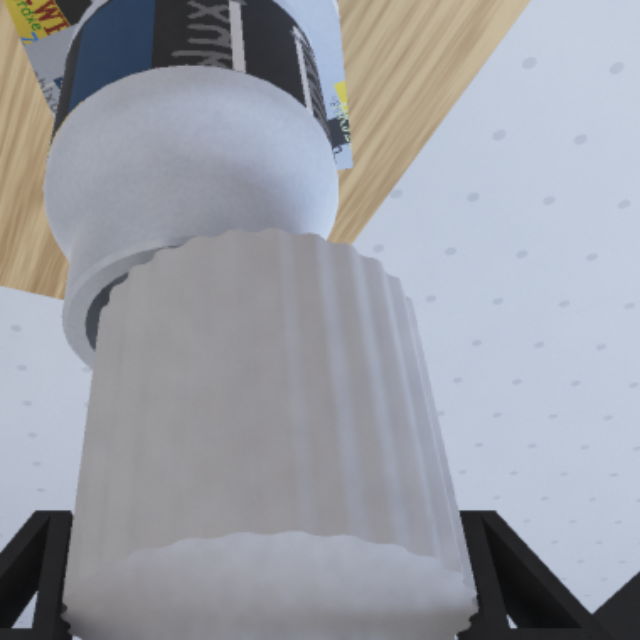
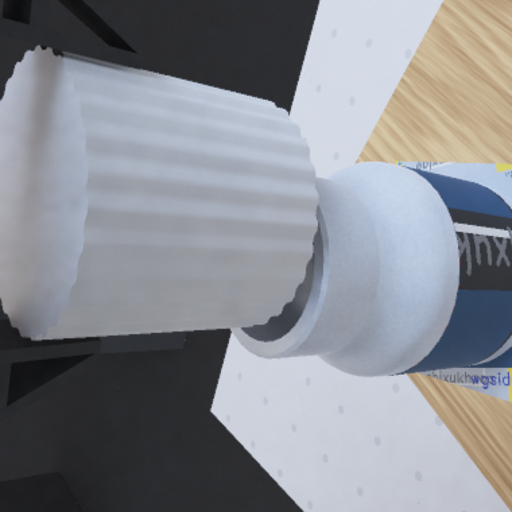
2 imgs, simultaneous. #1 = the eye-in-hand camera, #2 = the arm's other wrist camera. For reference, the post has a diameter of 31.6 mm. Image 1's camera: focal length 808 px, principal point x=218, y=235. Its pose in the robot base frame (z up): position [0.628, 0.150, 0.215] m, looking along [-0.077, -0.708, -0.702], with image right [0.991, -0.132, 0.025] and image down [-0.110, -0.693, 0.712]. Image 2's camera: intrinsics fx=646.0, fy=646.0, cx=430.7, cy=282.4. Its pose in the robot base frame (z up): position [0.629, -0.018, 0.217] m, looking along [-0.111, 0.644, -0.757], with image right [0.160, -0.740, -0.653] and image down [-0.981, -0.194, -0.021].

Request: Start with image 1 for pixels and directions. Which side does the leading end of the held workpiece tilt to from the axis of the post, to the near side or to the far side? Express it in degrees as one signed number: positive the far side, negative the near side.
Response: 0
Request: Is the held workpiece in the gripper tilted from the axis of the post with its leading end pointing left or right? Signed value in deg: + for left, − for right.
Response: -1
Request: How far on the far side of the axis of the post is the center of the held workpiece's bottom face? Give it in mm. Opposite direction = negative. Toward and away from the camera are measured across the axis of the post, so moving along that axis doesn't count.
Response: -2.5
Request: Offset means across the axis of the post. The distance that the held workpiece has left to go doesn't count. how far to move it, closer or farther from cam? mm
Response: farther, 2.5 mm
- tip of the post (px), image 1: x=192, y=330
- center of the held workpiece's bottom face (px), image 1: x=256, y=339
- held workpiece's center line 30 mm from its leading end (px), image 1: x=267, y=605
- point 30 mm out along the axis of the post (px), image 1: x=192, y=579
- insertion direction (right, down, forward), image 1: [-0.02, -0.71, 0.70]
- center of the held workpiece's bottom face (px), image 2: x=246, y=214
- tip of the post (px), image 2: x=264, y=264
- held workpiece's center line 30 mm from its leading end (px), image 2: x=42, y=195
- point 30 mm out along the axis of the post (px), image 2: x=71, y=254
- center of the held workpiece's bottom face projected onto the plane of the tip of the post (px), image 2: x=265, y=216
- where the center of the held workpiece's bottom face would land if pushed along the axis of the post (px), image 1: x=254, y=315
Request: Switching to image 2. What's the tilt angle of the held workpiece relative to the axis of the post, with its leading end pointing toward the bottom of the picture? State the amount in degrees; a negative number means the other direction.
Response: -1
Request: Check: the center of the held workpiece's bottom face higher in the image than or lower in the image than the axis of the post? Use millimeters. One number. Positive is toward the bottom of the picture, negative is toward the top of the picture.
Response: -8.0
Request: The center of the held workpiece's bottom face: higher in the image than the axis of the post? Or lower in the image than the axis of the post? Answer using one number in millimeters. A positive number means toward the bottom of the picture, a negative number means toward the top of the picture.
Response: -8.0
